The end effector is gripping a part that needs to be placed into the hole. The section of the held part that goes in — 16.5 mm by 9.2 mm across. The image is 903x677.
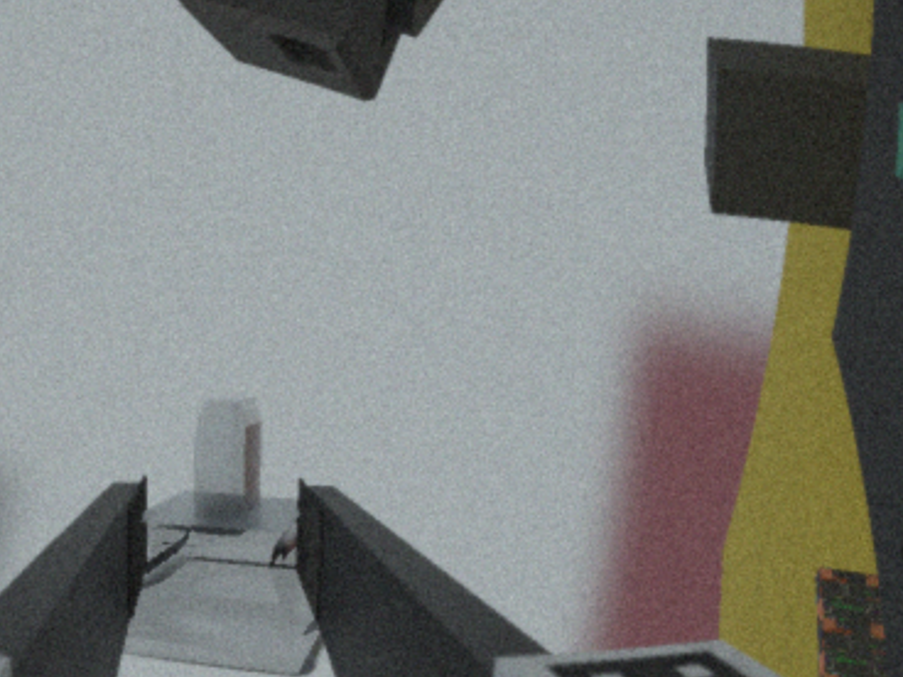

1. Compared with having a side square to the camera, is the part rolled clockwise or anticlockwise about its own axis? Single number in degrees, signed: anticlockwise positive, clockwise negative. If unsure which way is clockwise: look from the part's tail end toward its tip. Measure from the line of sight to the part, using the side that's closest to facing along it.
+16

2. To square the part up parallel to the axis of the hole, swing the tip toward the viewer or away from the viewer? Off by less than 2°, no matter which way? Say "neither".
Toward

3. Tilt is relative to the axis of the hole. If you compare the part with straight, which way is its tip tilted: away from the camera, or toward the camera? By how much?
Away from the camera, 7 degrees

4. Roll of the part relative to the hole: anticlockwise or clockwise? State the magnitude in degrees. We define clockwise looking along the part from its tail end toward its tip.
Clockwise, 2°

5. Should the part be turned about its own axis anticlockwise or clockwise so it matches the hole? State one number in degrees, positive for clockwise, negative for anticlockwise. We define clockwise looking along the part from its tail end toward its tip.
-2

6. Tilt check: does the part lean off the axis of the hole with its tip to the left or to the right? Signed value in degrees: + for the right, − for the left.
-20

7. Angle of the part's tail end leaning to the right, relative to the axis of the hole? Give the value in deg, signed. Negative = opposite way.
+20

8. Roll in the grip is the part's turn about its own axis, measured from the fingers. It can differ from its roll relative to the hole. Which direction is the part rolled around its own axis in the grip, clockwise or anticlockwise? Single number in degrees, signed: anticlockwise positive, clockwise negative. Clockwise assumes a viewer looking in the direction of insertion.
+17

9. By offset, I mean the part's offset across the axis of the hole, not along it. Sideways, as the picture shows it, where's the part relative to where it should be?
Too far right

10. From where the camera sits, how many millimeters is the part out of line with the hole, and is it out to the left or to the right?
10.0 mm, to the right

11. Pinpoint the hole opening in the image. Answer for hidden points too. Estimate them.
(305, 55)

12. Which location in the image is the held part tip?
(230, 398)

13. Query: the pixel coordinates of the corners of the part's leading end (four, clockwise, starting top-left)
(202, 399), (221, 395), (255, 397), (239, 401)

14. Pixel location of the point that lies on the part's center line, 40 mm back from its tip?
(225, 608)

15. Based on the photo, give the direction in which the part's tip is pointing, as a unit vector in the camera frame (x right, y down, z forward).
[0.03, -0.99, -0.11]

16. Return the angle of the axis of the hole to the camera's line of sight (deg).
77°

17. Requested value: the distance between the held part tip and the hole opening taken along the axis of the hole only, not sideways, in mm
63.8 mm

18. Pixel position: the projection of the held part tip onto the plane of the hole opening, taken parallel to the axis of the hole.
(358, 72)

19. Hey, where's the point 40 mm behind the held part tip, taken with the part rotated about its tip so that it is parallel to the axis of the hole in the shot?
(158, 586)
